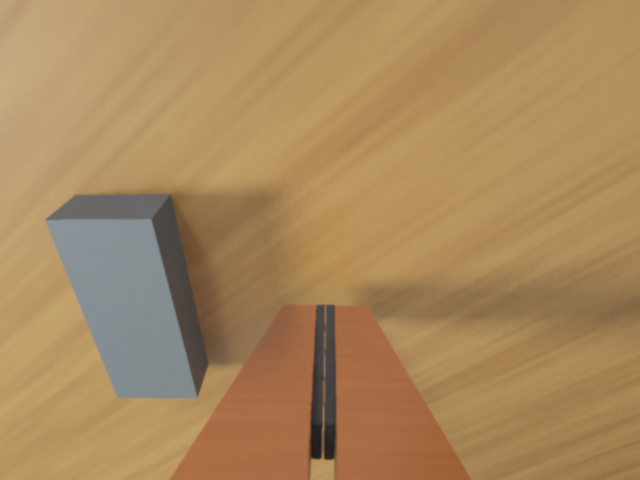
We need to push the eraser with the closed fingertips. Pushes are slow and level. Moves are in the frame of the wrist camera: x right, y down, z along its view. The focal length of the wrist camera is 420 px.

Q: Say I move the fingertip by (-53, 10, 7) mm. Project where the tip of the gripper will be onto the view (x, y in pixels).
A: (119, 353)

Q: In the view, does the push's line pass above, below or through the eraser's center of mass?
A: Below it

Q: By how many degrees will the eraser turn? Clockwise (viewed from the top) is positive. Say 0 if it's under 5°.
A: 50

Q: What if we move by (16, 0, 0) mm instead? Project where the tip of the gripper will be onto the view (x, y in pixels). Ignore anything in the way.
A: (392, 321)

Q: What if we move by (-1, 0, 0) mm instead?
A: (321, 321)

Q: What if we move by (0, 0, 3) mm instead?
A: (325, 319)

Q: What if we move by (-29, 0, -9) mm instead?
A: (191, 329)
